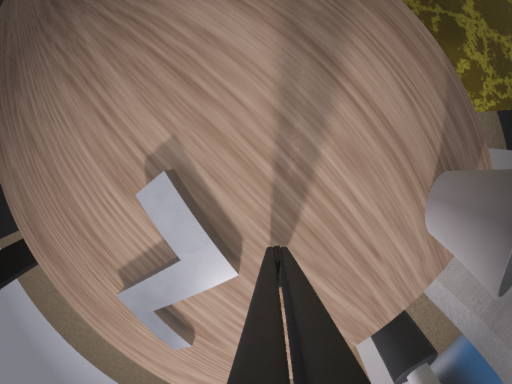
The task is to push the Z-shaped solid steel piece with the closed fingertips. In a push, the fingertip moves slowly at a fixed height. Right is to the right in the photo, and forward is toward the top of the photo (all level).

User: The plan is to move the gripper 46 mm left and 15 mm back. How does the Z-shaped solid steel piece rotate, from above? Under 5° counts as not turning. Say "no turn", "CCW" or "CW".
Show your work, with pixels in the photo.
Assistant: The push goes from [276, 258] to [205, 274].
In the photo, it goes mostly left.
The center of mass is at [168, 284].
The push's line passes through the center of mass.
Pushing left, through the center of mass, slides it with almost no turn.
Answer: no turn

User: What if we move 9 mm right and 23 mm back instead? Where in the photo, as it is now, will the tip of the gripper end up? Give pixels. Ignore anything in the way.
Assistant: [288, 286]

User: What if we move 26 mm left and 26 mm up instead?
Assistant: [227, 282]

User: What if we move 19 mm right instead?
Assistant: [306, 257]

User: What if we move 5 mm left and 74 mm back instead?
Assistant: [265, 333]
